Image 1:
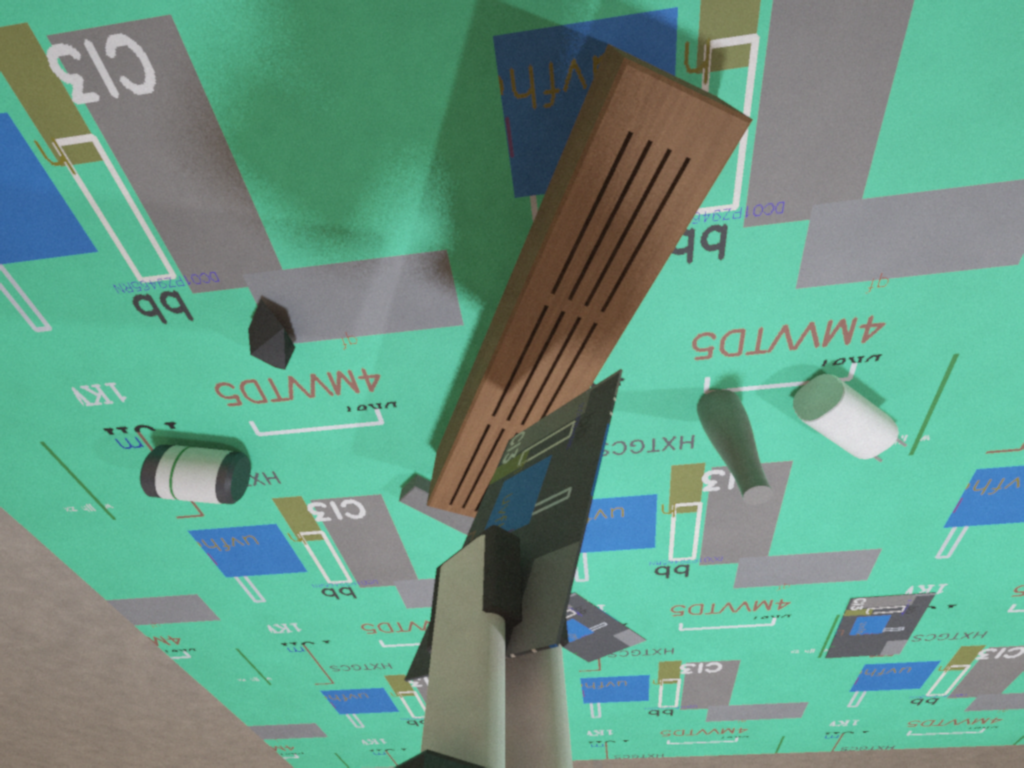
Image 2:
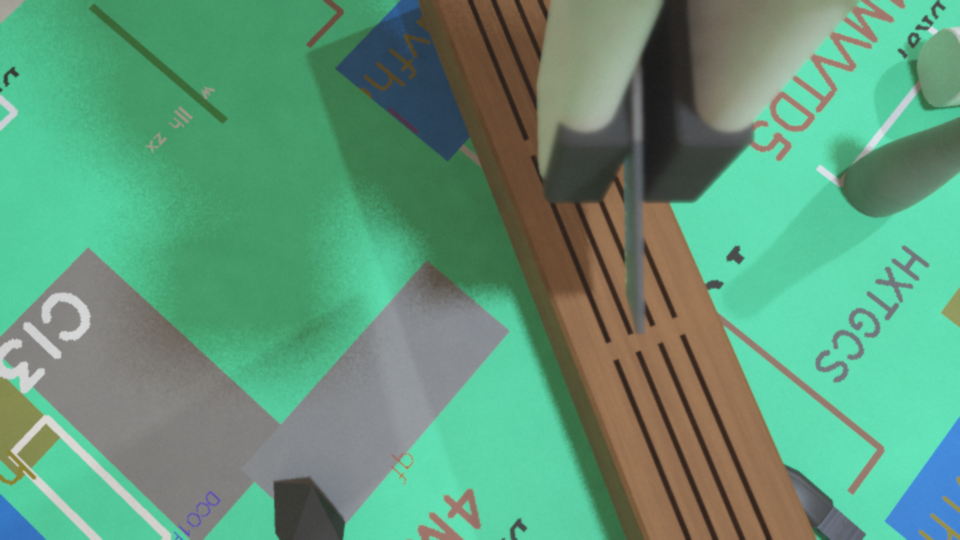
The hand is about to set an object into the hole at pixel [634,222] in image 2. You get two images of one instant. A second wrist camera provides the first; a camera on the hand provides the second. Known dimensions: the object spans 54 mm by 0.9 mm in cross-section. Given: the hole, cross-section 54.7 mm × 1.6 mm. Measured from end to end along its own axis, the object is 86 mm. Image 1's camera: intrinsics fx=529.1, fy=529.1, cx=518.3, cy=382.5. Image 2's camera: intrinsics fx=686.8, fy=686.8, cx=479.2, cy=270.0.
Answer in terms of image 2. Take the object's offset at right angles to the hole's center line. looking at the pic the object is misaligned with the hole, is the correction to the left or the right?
to the right
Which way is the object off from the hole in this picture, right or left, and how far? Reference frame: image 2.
Left, 8 mm
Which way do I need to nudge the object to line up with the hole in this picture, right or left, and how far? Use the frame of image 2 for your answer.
Right, 8 mm
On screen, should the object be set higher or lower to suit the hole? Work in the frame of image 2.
lower
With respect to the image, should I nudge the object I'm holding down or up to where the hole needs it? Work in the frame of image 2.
down
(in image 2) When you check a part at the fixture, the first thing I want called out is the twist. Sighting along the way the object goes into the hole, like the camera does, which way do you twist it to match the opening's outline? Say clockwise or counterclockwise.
counterclockwise
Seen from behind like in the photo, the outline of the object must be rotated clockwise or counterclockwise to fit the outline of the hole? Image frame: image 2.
counterclockwise
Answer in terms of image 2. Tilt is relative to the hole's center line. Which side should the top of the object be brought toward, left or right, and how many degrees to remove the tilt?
Right, 11°
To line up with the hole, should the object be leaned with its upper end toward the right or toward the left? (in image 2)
Its upper end should be leaned toward the right.
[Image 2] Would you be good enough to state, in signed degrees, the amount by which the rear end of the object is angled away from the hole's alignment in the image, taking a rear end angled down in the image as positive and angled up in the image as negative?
+11°
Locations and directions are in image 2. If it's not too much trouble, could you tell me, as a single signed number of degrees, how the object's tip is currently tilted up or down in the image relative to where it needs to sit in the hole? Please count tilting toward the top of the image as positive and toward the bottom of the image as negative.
+11°
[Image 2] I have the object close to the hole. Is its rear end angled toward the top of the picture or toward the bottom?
Bottom
